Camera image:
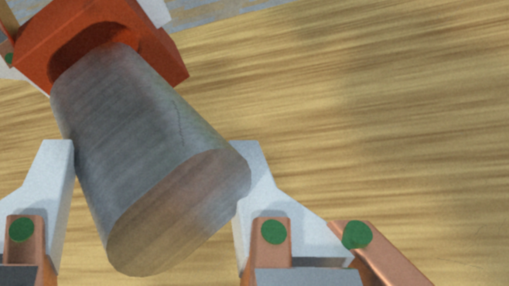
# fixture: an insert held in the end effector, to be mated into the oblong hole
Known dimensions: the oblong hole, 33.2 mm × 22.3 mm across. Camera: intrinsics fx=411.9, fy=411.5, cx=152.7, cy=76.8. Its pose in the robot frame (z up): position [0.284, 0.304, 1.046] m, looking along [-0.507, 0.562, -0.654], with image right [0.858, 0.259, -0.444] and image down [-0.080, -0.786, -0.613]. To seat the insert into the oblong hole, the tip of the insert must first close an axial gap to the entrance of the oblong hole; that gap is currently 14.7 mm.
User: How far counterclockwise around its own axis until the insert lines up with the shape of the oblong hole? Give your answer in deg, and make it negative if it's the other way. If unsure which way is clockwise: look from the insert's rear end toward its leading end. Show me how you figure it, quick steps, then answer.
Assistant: Across its leading end, its midline runs from (58, 117) to (136, 52)
Matched to the oblong hole, that would run from (60, 119) to (133, 50)
So it's rolled about 5° clockwise
So: 5
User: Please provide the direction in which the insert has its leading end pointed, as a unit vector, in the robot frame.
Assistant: [-0.72, 0.68, -0.14]
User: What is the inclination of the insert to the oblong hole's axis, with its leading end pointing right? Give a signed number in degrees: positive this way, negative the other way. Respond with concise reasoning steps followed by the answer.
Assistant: Leading end at (97, 84)
50 mm back along its center line: (160, 182)
If it were straight, that would be at (114, 220)
The difference has a component of 49.8 px right
At about 4.77 px/mm, that's 49.8 / 4.77 = 10.4 mm
Its rear end leans asin(10.4 / 50) = 12° that way, so its leading end points left
So: -12
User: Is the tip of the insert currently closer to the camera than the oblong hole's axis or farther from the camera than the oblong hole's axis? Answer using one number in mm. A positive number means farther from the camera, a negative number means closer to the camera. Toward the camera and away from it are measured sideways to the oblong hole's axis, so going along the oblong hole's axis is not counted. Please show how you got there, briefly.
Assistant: Leading end at (97, 84), oblong hole at (94, 61)
Gap along the axis ≈ 14.7 mm
Pushed straight in, it lands at (94, 59)
Its miss has a component of 1.6 px closer to the camera
Scale that way ≈ 2.5 px/mm
Offset = 1.6 / 2.5 = 0.6 mm
So: -0.6
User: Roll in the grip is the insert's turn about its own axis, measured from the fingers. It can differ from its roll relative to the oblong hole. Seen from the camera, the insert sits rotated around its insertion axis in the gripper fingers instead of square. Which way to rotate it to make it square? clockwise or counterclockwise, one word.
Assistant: clockwise
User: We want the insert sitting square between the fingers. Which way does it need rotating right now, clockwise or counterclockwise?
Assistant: It needs rotating clockwise, by 33°.
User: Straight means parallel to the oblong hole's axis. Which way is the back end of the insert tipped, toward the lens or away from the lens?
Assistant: Toward the lens
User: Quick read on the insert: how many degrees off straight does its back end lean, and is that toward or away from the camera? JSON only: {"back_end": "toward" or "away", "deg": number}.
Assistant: {"back_end": "toward", "deg": 9}
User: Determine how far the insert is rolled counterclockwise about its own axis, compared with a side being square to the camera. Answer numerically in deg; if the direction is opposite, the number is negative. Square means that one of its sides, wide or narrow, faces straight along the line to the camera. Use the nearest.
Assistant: 8
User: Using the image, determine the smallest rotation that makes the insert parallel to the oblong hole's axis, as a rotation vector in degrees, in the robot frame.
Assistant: [3, 0, -15]
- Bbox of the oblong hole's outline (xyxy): [49, 22, 139, 96]
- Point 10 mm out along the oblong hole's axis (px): (96, 77)
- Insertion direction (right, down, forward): [-0.18, -0.56, 0.81]
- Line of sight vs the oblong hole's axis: 32°
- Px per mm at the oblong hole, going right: 3.0
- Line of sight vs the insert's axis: 29°
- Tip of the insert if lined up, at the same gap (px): (97, 86)
